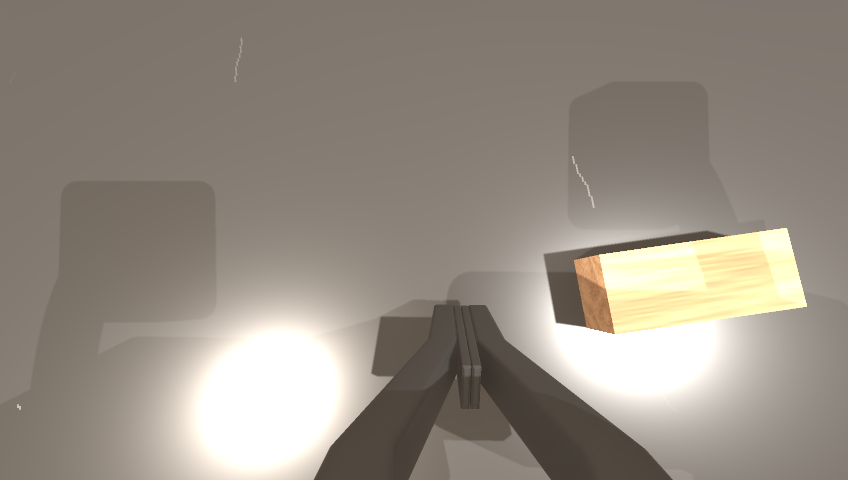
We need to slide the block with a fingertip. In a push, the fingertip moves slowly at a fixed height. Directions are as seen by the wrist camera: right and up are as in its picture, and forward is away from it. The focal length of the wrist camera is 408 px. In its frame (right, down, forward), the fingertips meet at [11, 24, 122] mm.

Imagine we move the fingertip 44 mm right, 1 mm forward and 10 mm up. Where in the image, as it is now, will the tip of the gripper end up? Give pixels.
[607, 286]

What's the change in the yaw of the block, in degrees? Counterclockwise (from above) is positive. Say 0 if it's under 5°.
0

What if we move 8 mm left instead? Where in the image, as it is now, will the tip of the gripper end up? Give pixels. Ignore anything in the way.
[434, 321]

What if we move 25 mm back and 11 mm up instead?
[469, 295]
